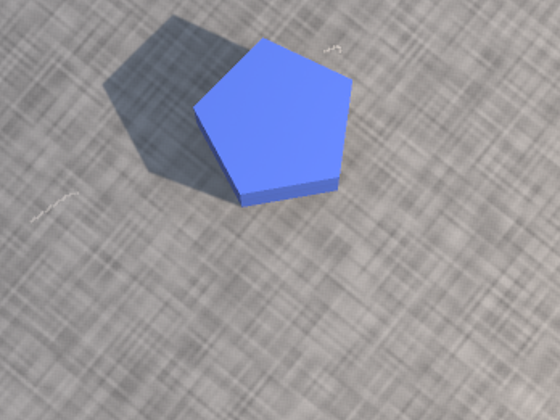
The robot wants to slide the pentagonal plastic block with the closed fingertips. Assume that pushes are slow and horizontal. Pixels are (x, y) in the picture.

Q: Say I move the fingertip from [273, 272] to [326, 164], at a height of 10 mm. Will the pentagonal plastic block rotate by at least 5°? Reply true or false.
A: true
